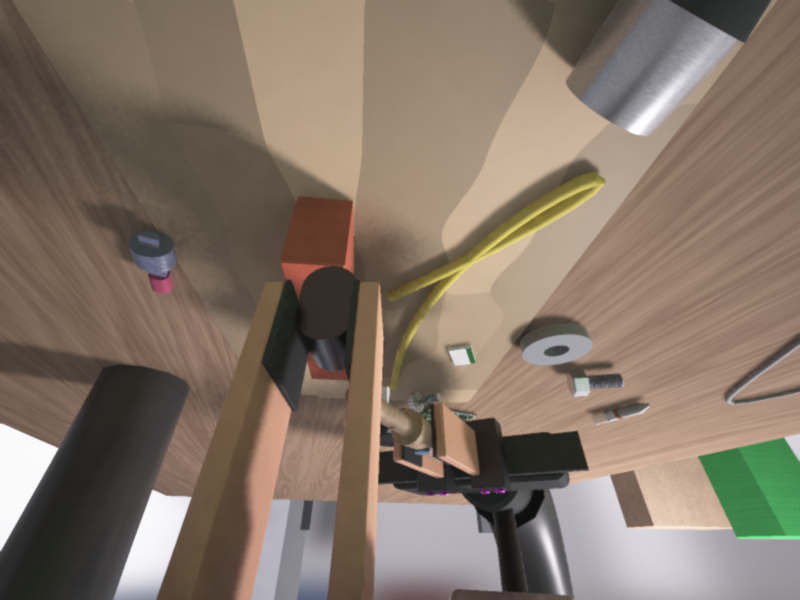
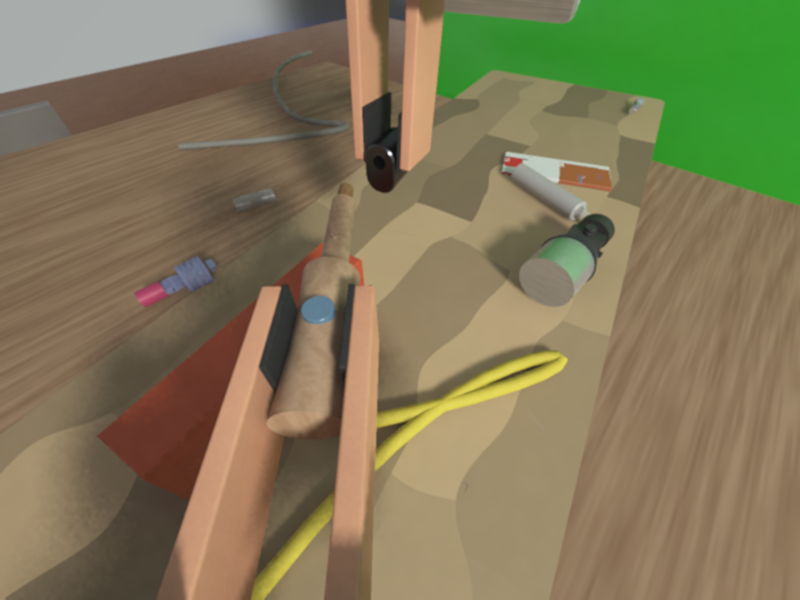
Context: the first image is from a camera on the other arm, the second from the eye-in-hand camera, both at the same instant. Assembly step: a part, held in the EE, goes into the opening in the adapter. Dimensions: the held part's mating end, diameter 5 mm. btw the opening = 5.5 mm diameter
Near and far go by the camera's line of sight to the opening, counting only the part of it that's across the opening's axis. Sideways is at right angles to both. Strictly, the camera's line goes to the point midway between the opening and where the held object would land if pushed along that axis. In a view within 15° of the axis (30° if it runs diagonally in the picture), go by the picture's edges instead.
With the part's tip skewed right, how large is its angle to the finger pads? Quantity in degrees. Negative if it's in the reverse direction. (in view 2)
0
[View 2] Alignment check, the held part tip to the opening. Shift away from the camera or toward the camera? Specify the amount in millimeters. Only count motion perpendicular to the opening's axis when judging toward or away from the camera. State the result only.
Away, 2.9 mm
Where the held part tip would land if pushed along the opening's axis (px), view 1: [339, 358]
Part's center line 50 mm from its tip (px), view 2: [327, 301]
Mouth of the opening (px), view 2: [379, 162]
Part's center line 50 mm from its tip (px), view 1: [414, 431]
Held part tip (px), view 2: [346, 188]
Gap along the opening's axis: 25.7 mm
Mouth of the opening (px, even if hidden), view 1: [337, 347]
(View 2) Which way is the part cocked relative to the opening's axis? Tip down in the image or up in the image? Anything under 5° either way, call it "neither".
Up
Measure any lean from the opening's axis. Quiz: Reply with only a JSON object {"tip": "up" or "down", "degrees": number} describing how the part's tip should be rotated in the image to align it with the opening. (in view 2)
{"tip": "down", "degrees": 18}
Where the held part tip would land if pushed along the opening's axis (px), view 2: [380, 155]
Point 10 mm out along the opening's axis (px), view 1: [343, 363]
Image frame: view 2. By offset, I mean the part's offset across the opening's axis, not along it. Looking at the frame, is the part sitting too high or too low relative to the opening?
Too high
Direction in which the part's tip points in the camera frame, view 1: [-0.44, -0.52, -0.73]
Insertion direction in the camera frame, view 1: [0.00, -0.57, -0.82]
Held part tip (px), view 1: [351, 393]
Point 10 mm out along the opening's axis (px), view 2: [367, 174]
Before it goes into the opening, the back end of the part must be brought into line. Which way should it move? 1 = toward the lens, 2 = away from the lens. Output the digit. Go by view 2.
2
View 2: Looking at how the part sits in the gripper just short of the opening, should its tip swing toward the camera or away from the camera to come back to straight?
Its tip should swing 19° toward the camera.
